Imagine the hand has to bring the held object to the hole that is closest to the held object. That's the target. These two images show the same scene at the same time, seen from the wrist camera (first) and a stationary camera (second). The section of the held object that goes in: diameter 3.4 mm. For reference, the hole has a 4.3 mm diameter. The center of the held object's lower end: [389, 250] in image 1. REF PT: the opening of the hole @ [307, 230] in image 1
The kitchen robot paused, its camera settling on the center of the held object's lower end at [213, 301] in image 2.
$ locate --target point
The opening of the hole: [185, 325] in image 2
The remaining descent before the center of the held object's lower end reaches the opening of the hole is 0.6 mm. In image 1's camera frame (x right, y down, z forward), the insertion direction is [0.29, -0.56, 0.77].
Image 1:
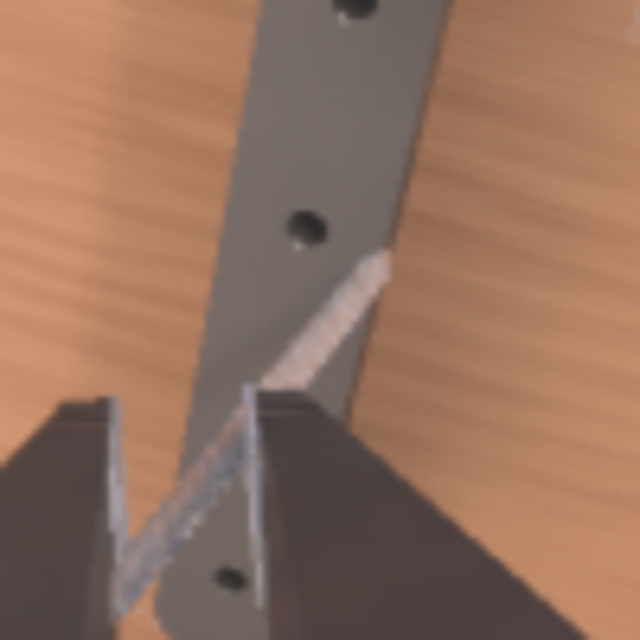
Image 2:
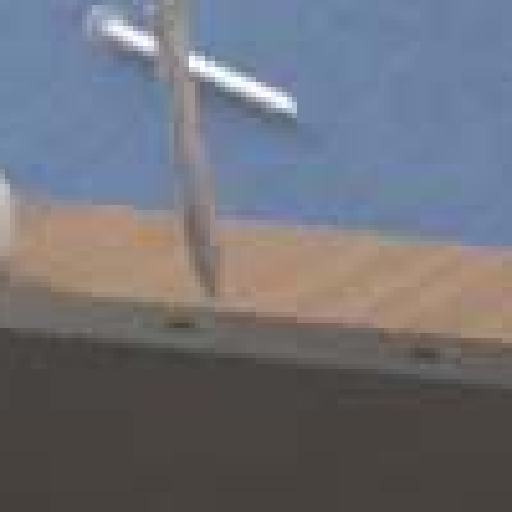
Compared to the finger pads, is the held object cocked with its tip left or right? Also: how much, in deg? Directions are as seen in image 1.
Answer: right, 27 deg

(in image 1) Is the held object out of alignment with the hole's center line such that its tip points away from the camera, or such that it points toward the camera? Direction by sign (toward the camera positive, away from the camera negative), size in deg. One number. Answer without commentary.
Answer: -5

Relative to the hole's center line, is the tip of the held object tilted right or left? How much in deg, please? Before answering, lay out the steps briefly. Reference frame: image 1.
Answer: Tip at [389, 250]
50 mm back along its center line: [186, 505]
If it were straight, that would be at [280, 584]
The difference has a component of 115.7 px left
At about 12.01 px/mm, that's 115.7 / 12.01 = 9.6 mm
Its back end leans asin(9.6 / 50) = 11° that way, so its tip points right
Answer: right, 11 deg

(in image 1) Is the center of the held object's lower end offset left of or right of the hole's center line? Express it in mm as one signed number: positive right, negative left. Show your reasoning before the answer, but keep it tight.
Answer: Tip at [389, 250], hole at [307, 230]
Gap along the axis ≈ 0.6 mm
Pushed straight in, it lands at [390, 247]
Its miss has a component of 84.0 px right
Scale that way ≈ 9.45 px/mm
Offset = 84.0 / 9.45 = 8.9 mm
Answer: 8.9
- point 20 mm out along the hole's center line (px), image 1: [263, 343]
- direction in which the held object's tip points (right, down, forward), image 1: [0.45, -0.42, 0.79]
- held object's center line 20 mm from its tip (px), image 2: [185, 131]
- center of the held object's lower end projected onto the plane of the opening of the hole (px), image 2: [213, 307]
